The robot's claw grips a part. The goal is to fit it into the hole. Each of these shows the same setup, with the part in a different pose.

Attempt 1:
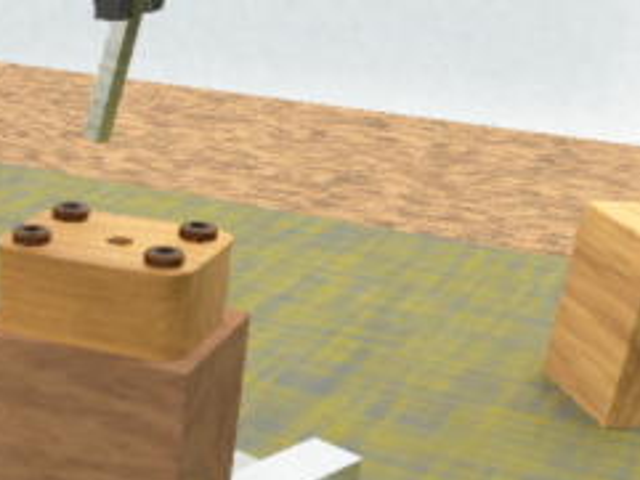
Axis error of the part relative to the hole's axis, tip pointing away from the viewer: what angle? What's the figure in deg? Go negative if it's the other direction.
+6.5
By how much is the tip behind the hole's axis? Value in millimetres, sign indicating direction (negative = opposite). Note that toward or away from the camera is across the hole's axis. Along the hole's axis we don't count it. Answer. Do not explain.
-1.5
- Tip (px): (95, 138)
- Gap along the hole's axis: 16.2 mm

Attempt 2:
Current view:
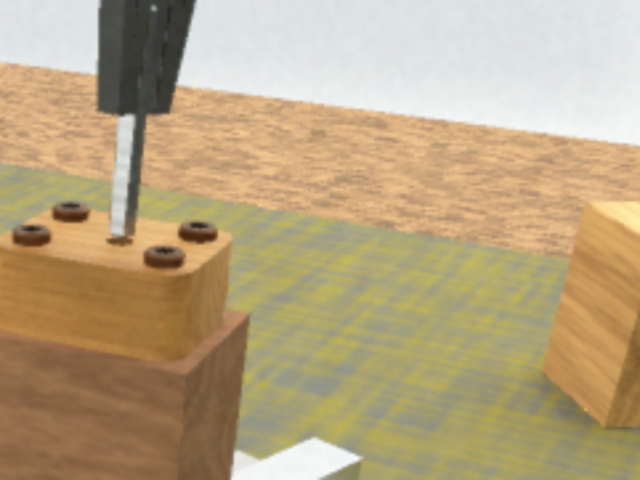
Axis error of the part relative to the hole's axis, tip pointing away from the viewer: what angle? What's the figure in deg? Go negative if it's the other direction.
-5.5
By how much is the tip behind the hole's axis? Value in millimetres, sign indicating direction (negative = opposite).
0.0
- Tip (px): (121, 234)
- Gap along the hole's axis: 1.1 mm

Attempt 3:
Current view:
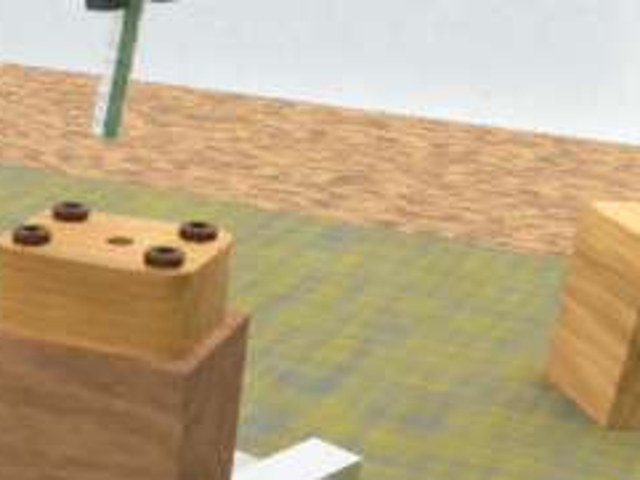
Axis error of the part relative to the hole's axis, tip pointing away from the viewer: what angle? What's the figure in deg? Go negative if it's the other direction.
-4.0
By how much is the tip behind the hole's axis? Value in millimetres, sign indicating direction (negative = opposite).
-2.1
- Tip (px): (105, 136)
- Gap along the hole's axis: 16.6 mm

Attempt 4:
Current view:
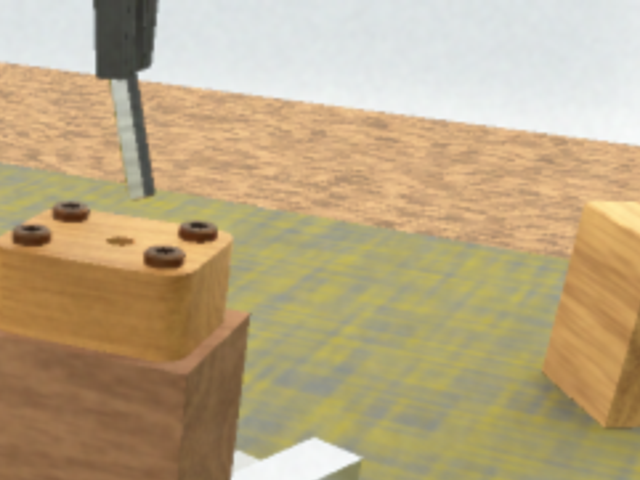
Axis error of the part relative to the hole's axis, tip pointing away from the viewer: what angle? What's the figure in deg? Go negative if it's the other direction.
-5.7
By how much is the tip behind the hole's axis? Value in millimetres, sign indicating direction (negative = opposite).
-1.0
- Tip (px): (141, 197)
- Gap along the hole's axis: 7.4 mm
